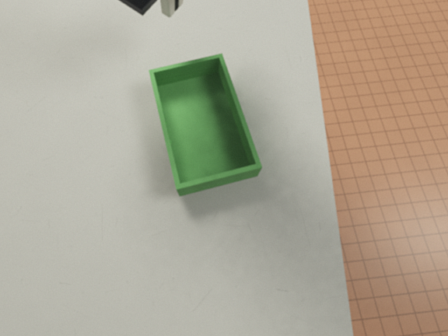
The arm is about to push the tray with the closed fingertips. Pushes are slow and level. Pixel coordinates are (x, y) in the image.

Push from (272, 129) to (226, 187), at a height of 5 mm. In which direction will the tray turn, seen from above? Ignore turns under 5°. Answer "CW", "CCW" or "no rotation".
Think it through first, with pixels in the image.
In the image, it goes mostly down.
The center of mass is at (201, 123).
The push's line passes right of the center of mass.
Pushing down, right of the center of mass, turns it clockwise.
Answer: CW
